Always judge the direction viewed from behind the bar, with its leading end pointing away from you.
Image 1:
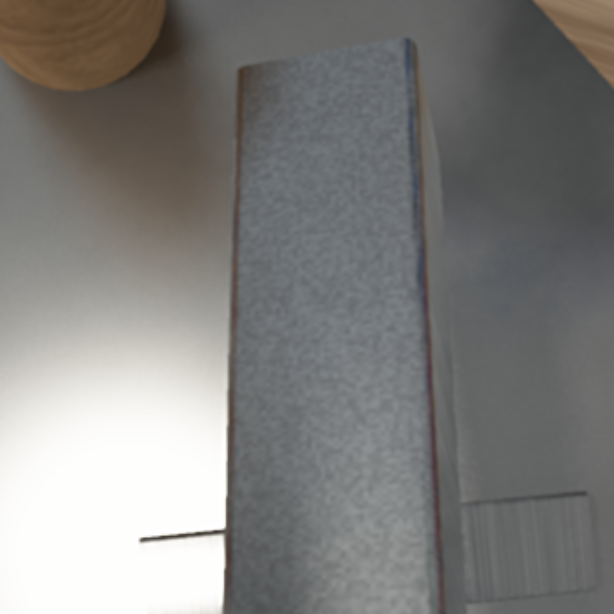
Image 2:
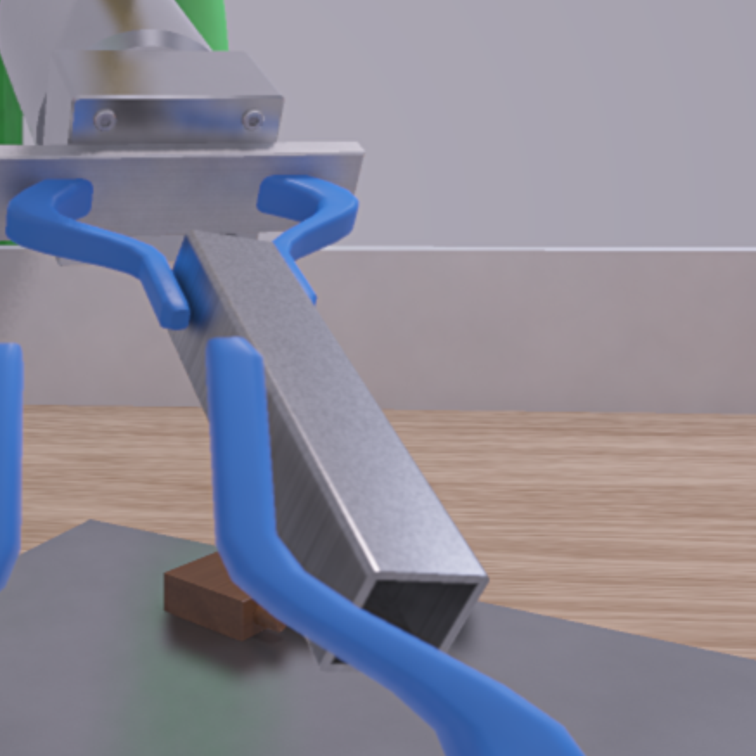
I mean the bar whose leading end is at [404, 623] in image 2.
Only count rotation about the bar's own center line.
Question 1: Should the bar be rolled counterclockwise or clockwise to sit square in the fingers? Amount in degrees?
11 degrees clockwise
